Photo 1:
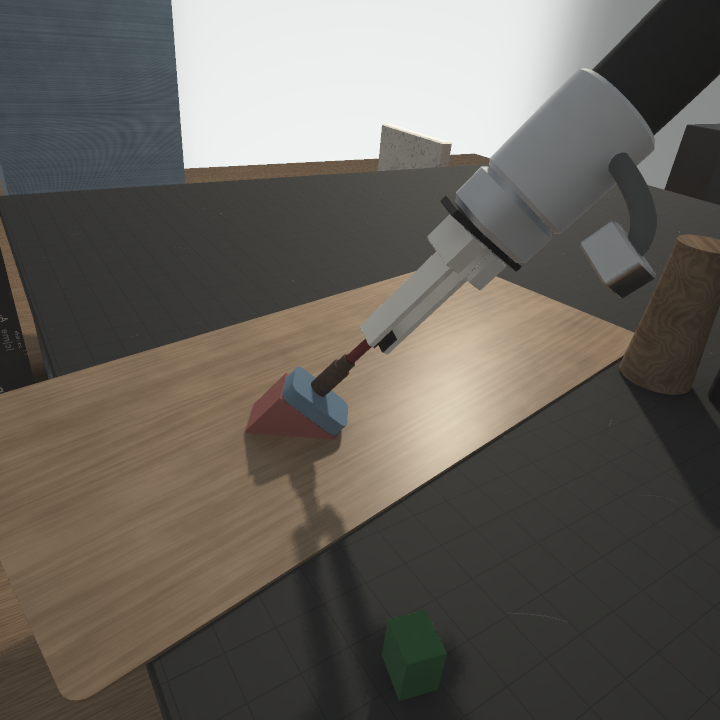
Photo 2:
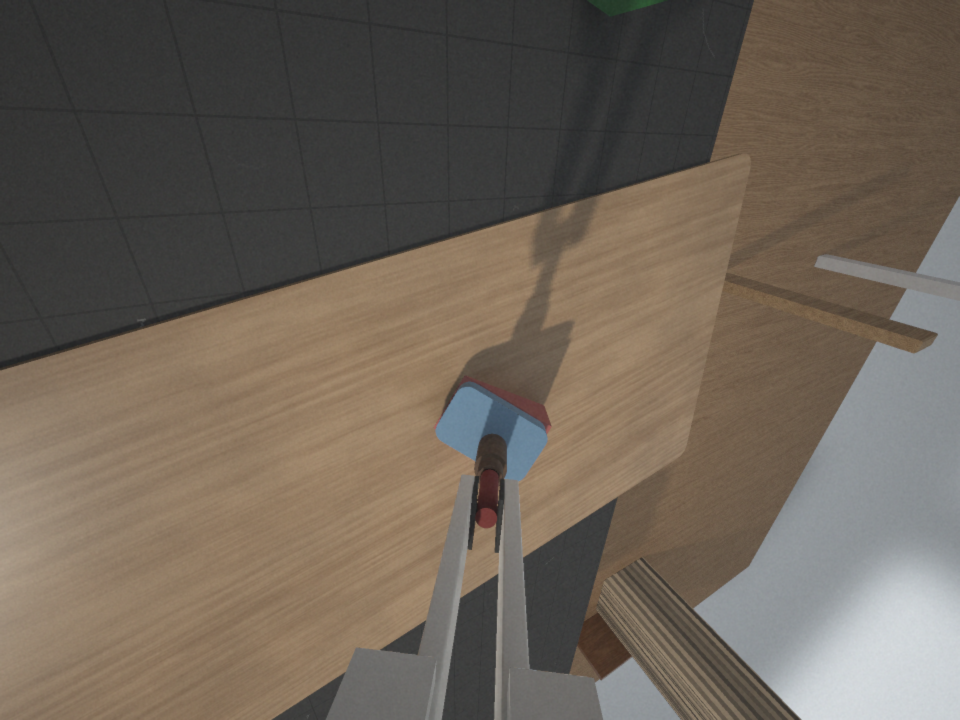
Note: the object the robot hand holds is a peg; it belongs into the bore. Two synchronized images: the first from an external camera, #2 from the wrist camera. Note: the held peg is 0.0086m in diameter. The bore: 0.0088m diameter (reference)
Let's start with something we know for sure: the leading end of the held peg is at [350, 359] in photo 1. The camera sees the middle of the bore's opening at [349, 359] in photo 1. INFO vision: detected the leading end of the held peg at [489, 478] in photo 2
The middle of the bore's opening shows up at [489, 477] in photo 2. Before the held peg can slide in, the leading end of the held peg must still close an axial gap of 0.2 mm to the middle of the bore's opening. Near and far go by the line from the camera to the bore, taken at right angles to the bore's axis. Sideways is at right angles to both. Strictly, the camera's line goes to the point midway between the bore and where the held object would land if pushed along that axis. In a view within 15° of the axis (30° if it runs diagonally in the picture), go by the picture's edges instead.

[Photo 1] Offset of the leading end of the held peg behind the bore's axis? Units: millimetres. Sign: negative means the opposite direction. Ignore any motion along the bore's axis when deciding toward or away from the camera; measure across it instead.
0
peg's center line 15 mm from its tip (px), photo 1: [362, 348]
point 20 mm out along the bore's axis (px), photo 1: [366, 344]
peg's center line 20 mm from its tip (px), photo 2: [487, 498]
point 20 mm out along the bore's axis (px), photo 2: [487, 498]
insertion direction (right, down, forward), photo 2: [0.06, -0.15, 0.99]
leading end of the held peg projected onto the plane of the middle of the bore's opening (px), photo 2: [489, 477]
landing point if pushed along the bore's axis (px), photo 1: [349, 359]
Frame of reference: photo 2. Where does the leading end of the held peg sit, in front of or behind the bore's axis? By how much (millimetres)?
0 mm
